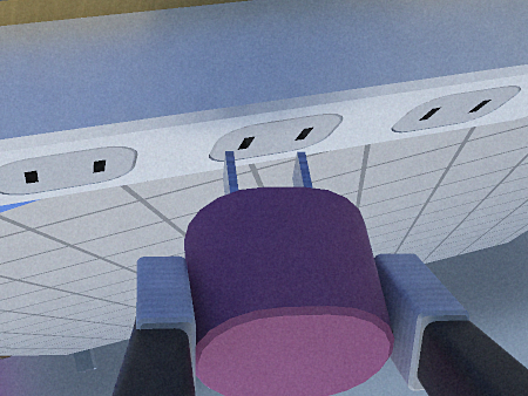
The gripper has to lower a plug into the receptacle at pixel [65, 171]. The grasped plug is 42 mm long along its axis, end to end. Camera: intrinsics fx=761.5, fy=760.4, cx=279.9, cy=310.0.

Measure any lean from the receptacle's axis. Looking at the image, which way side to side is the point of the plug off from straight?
Right
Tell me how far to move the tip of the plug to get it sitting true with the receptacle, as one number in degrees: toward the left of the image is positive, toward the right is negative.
8°
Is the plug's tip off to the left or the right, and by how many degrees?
The right, 8°
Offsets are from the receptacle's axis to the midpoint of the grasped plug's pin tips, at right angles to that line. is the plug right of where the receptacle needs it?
yes
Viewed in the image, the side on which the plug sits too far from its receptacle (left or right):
Right
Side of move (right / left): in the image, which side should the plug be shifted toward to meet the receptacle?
Left
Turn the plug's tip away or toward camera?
toward
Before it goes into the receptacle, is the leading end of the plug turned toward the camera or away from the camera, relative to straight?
away
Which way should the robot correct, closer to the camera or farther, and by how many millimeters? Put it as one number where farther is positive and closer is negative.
+12.1 mm
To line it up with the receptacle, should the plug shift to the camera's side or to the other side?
the other side
